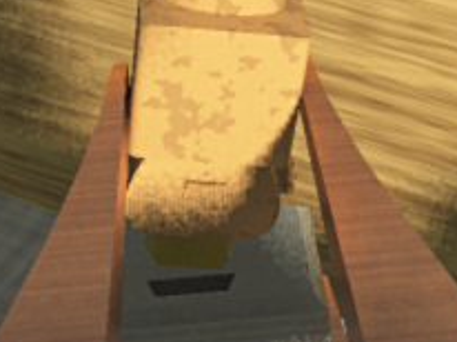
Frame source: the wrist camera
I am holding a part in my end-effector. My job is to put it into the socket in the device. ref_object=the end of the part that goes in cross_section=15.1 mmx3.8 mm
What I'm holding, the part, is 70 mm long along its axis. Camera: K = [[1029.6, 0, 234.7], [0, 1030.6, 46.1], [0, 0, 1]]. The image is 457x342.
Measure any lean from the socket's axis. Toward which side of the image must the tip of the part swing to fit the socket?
Right
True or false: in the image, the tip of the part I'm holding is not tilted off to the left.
False
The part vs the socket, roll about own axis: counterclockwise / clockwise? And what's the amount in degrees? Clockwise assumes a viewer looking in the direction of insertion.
0°
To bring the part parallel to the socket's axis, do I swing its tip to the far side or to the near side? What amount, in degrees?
far side, 1°
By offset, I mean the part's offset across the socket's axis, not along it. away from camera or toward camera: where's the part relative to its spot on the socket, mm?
toward camera, 2 mm
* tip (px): (188, 261)
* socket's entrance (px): (191, 285)
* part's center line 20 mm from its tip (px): (201, 161)
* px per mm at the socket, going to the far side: 3.9
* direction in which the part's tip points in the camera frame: [-0.13, 0.89, 0.44]
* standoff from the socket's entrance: 7 mm
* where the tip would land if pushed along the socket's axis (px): (191, 292)
